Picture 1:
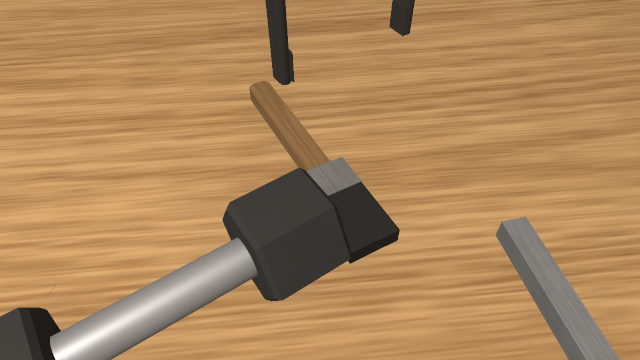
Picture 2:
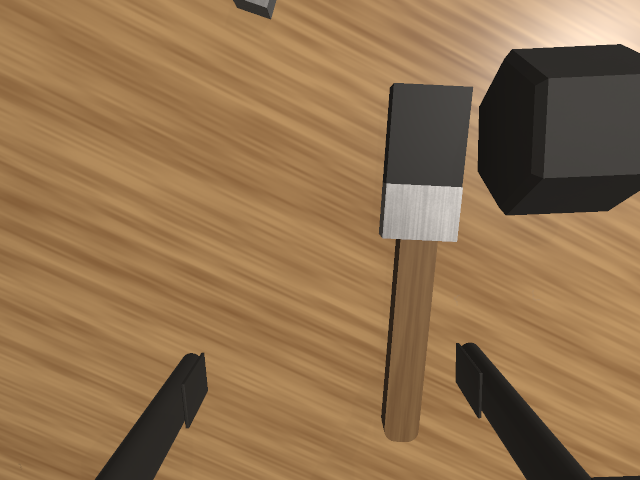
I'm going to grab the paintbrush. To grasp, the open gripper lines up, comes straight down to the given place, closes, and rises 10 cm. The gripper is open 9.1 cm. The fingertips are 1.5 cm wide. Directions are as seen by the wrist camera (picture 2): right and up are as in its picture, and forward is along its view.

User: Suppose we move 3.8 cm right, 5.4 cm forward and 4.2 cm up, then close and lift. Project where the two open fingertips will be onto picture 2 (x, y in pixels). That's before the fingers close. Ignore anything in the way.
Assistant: [313, 253] and [497, 246]

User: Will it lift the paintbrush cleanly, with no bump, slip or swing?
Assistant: Yes.

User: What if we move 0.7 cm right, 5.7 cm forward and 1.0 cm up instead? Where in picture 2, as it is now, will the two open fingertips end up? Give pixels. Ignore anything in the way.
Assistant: [250, 316] and [432, 309]

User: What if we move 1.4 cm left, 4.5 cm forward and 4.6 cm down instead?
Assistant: [203, 438] and [394, 431]

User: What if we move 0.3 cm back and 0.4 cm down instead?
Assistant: [204, 386] and [457, 376]

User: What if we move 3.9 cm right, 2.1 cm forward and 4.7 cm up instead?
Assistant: [313, 243] and [533, 234]
